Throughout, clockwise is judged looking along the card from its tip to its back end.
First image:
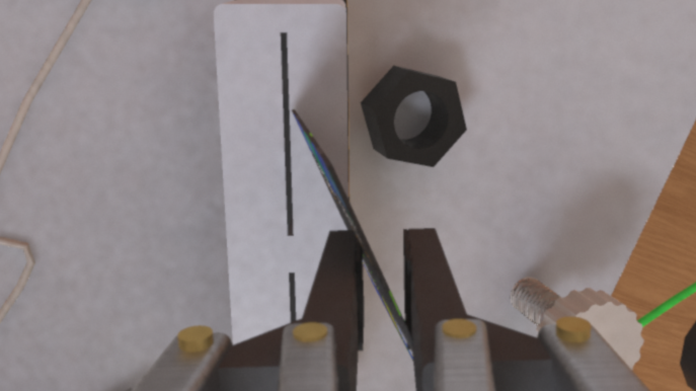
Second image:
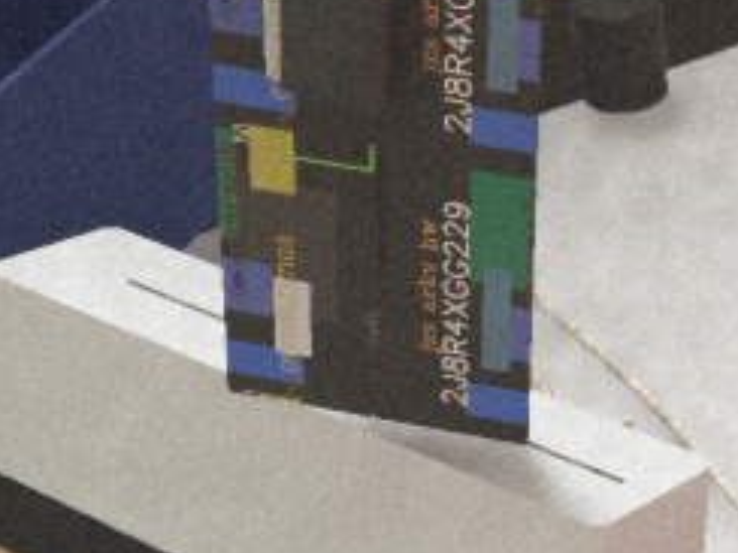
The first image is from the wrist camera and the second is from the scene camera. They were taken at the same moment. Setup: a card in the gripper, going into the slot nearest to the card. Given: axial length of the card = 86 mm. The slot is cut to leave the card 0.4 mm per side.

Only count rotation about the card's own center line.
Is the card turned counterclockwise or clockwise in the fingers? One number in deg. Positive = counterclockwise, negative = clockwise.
-22
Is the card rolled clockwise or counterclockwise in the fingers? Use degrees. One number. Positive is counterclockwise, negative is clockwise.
-22
